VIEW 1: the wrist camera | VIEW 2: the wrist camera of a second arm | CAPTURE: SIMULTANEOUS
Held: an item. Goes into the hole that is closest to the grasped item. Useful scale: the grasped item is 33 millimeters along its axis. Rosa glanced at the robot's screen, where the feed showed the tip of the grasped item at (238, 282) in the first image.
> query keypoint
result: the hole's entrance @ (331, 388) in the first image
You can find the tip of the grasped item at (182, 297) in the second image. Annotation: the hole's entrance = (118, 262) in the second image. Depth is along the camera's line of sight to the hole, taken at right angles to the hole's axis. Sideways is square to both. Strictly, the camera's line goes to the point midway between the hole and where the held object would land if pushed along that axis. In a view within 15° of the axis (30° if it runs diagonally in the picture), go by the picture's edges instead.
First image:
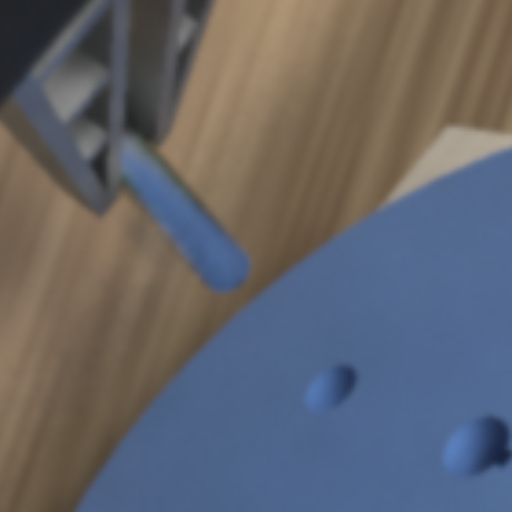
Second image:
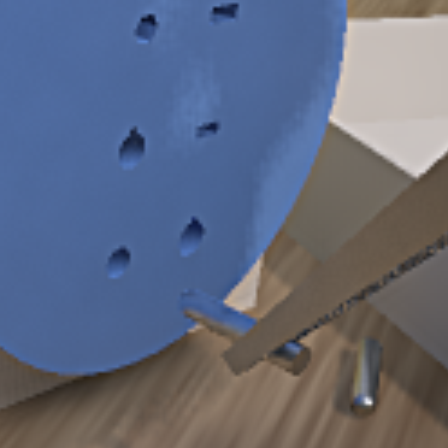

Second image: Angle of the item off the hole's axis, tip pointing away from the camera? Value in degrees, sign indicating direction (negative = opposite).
0
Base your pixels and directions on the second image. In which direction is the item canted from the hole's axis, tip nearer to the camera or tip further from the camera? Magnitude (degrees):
0 degrees
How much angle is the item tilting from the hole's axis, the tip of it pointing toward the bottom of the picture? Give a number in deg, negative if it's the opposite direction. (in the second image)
0
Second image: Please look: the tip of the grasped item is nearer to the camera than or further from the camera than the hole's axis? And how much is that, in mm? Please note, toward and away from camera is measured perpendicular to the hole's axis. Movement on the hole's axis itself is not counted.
0 mm
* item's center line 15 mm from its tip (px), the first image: (162, 197)
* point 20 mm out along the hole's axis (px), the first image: (238, 283)
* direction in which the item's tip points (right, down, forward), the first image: [0.59, 0.68, 0.44]
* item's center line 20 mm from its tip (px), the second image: (252, 335)
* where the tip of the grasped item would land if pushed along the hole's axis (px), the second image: (117, 263)
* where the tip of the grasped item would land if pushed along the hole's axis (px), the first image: (331, 387)
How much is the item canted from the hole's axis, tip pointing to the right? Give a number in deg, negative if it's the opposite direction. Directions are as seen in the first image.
0
